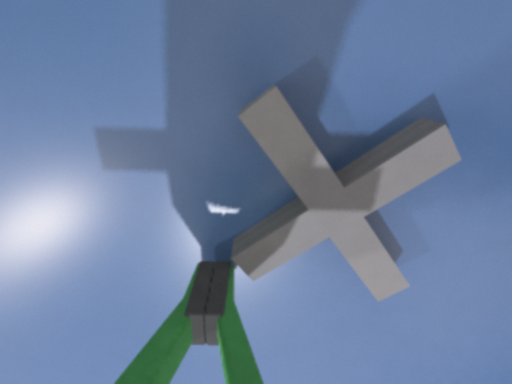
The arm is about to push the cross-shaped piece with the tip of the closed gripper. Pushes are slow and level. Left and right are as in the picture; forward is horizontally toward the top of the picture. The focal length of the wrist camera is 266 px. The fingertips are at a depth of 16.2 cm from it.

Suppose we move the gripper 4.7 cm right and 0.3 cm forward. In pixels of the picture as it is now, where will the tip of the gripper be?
(293, 270)

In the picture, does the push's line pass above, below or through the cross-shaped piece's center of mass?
Below it

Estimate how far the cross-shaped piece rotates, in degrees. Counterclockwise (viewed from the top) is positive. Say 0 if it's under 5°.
23

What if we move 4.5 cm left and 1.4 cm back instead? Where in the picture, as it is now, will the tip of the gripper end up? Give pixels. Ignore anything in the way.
(146, 292)

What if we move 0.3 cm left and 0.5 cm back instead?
(211, 281)

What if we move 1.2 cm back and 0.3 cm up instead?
(216, 294)
